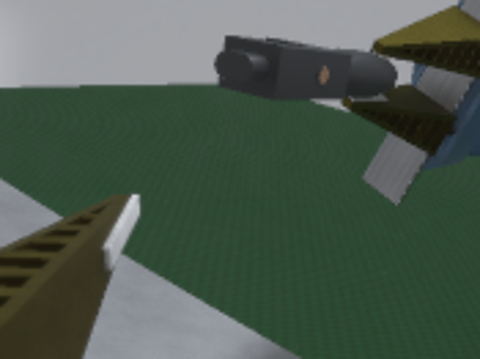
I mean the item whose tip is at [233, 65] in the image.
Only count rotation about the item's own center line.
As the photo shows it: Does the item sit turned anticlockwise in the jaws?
Yes
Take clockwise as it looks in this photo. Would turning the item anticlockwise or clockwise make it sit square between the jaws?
Clockwise
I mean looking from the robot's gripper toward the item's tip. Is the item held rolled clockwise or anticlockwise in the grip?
Clockwise
